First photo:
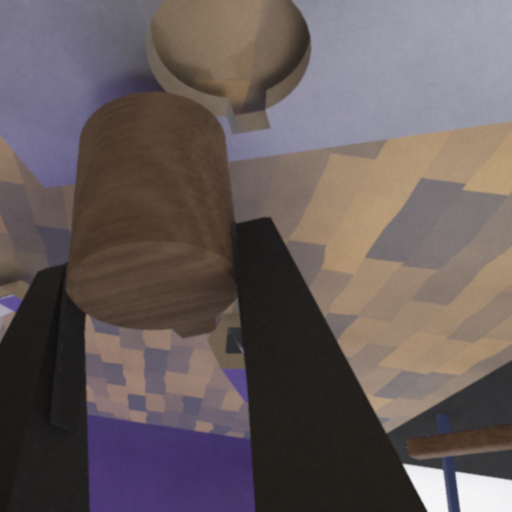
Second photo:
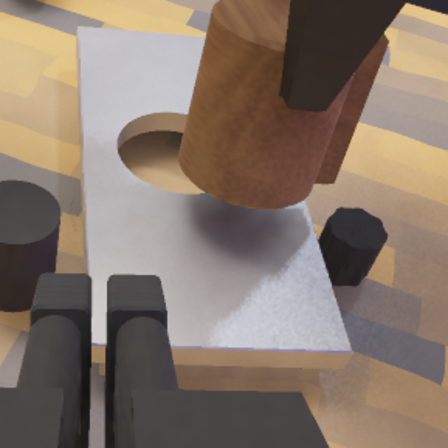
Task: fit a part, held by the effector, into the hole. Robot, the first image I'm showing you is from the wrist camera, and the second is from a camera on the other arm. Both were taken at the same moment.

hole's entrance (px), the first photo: (226, 55)
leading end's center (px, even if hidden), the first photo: (153, 146)
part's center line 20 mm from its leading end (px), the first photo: (153, 216)
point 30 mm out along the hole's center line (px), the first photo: (212, 163)
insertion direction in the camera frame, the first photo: [0.14, -0.85, 0.51]
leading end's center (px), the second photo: (244, 173)
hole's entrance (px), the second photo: (179, 150)
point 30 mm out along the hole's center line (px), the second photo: (202, 54)
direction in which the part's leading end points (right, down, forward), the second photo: [-0.15, 0.76, 0.63]
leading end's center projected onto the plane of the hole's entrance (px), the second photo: (233, 204)
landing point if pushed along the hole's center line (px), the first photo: (159, 114)

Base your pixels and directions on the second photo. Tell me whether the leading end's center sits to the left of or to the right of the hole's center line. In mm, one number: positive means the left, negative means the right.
-18

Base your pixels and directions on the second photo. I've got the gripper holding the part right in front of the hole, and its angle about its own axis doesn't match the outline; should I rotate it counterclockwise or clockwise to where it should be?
Rotate it 4° clockwise.

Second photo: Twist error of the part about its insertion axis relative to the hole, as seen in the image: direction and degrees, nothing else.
counterclockwise 4°

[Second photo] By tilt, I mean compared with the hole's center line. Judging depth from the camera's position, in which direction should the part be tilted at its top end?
Toward the camera's position

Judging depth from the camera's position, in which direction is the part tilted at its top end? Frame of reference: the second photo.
Away from the camera's position

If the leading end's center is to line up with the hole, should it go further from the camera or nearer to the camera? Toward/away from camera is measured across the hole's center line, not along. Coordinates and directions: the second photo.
further

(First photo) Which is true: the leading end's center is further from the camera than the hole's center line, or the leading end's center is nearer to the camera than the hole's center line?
further

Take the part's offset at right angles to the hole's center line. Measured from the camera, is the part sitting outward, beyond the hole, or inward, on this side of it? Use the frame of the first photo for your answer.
Outward
